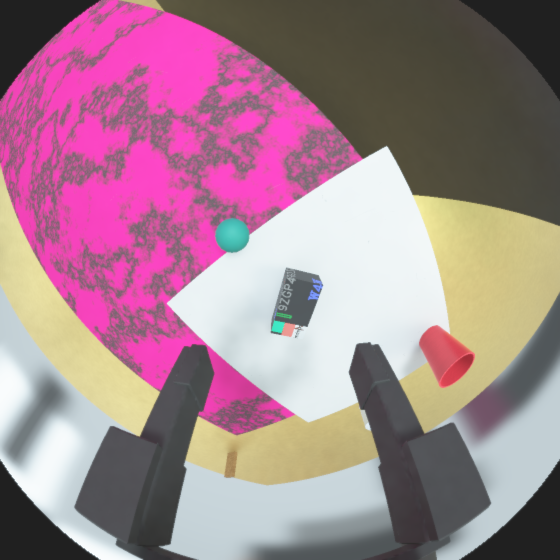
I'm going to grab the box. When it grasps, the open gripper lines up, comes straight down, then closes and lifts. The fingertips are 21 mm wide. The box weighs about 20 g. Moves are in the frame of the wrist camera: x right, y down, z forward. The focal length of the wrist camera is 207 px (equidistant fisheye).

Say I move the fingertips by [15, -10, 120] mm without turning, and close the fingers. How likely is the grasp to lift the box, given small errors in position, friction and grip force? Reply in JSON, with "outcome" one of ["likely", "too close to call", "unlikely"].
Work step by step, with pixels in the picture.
Open fingertips: [258, 312] and [329, 311]
Their height above the table: 25 mm
Way in: clear.
The fingers overlap it by 3 mm from their tips.
Width at the pads: 45 mm
Once gripped, the pads press on it about 5° from head-on.
Weight: about 20 g
Center of mass: [294, 304], 4 mm horizontally from the middle of where it's gripped
The pads can hold that.
Answer: {"outcome": "likely"}

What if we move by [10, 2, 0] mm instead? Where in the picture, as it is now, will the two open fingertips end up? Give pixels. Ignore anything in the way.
[227, 364] and [367, 359]

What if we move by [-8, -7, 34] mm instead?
[213, 333] and [325, 333]
